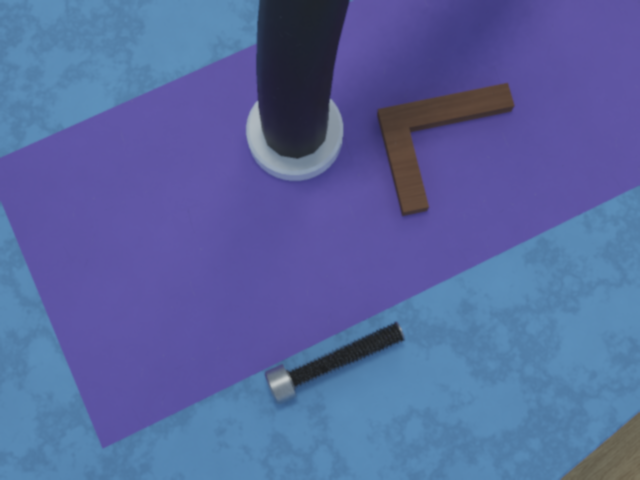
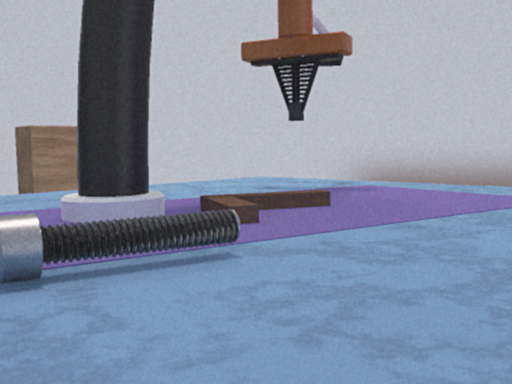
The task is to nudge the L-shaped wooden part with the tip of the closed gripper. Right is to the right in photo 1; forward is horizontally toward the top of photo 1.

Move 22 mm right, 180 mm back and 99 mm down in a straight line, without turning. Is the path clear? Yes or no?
No
